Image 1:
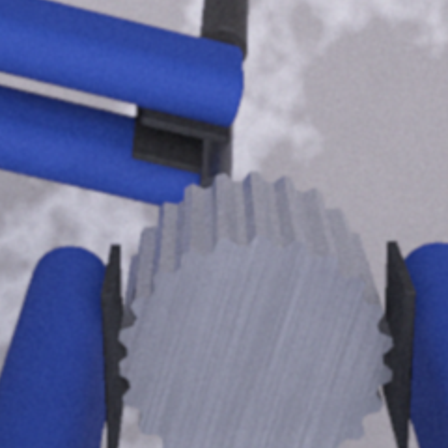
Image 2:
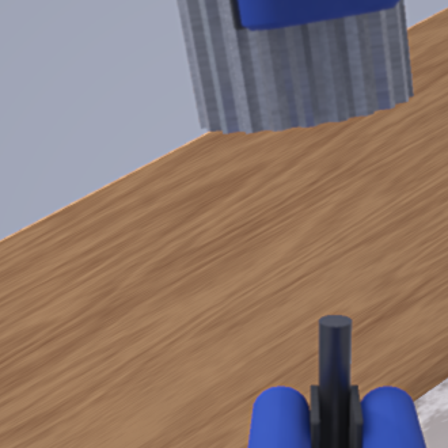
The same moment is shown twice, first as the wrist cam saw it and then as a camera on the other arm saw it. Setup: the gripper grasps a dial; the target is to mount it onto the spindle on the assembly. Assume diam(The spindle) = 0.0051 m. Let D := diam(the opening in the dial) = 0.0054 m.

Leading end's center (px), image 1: (249, 285)
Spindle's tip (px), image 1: (215, 191)
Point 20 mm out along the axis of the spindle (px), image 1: (211, 261)
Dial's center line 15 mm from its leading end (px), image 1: (253, 339)
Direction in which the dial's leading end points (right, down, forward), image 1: [-0.01, -0.32, 0.95]
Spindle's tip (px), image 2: (335, 320)
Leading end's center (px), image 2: (306, 108)
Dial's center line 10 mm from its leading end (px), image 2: (295, 36)
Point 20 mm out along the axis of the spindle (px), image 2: (337, 190)
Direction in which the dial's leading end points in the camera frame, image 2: [0.14, 0.92, 0.37]
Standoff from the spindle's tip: 31.0 mm
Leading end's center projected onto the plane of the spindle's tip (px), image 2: (305, 311)
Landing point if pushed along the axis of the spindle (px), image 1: (249, 172)
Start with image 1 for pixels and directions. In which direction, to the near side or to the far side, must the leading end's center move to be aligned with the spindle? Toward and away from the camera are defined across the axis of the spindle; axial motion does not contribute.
Far side
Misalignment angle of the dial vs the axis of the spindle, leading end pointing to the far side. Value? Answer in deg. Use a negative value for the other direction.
8
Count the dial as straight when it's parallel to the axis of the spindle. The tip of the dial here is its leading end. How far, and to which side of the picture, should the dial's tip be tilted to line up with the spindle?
2° to the right
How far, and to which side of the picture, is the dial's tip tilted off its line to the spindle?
2° to the left
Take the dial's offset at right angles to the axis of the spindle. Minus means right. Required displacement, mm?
5.1 mm
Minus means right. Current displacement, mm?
-5.1 mm
